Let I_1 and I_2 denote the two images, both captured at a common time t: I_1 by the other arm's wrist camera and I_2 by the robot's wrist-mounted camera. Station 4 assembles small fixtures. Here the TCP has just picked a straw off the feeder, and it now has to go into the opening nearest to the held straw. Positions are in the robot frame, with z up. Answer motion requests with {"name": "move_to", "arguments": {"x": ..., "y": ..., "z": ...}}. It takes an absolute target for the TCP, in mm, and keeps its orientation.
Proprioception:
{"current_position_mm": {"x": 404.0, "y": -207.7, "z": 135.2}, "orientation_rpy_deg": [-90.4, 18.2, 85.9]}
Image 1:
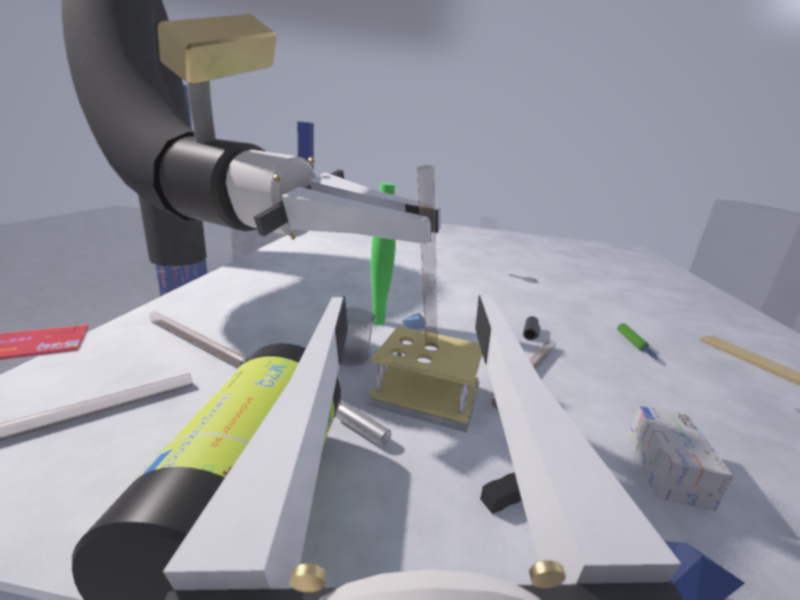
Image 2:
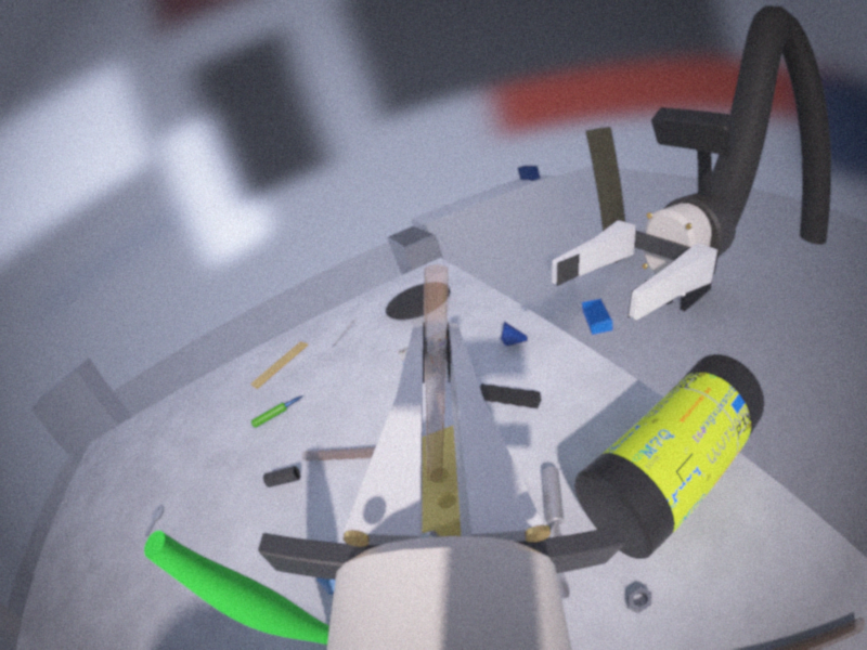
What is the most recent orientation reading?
[-90.4, 18.2, 85.9]
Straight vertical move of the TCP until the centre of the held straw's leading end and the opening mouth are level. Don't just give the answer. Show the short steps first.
Now at {"x": 404.0, "y": -207.7, "z": 135.2}
Move by {"x": 0.0, "y": 0.0, "z": -1.9}
x: 404.0 + 0.0 = 404.0
y: -207.7 + 0.0 = -207.7
z: 135.2 - 1.9 = 133.3
Final answer: {"name": "move_to", "arguments": {"x": 404.0, "y": -207.7, "z": 133.3}}
